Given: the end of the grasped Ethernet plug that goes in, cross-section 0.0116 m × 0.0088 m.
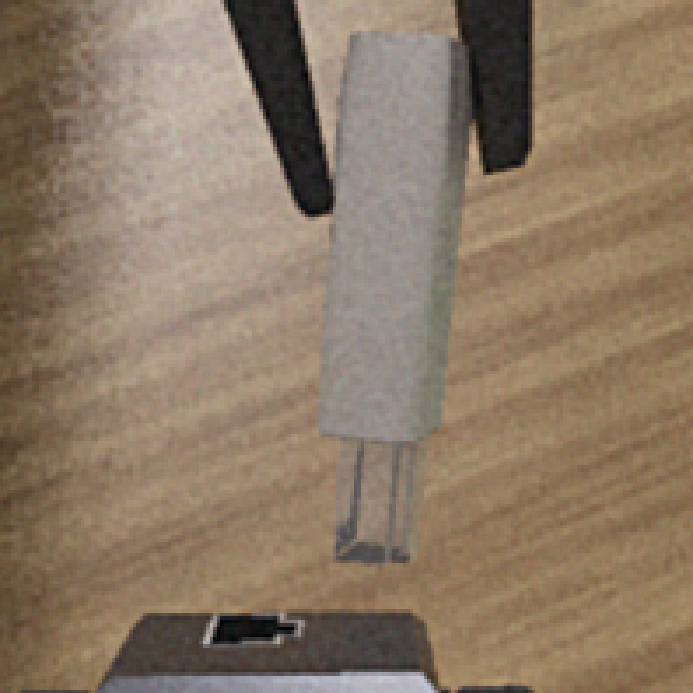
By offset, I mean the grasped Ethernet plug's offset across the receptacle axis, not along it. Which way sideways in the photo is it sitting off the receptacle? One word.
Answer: right

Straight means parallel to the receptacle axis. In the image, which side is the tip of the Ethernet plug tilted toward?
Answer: Left

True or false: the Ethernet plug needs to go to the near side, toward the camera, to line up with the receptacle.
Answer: True

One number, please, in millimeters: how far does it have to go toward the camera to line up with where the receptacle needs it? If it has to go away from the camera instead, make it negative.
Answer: +15.9 mm

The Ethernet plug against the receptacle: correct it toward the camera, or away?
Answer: toward the camera
